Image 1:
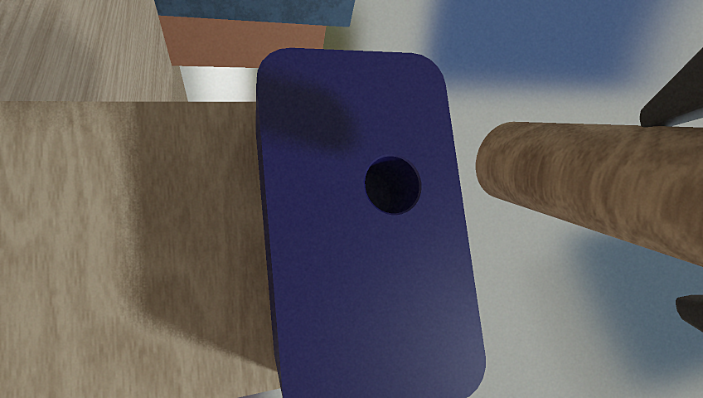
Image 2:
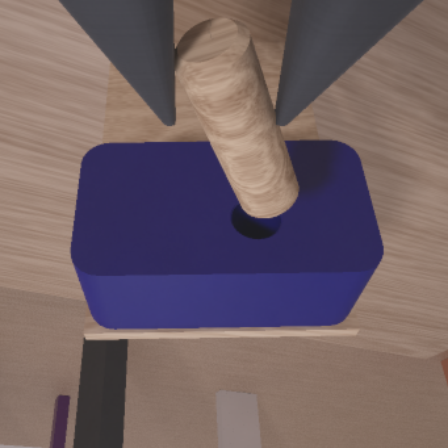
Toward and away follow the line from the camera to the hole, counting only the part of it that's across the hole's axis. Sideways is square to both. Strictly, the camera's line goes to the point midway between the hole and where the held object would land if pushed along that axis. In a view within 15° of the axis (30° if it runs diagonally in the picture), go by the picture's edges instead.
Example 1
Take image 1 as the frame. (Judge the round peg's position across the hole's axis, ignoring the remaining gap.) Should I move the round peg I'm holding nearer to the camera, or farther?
I should move it nearer.

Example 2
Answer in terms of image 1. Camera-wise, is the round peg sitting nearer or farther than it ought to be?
farther

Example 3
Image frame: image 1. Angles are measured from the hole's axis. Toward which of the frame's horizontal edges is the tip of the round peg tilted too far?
Toward the top edge
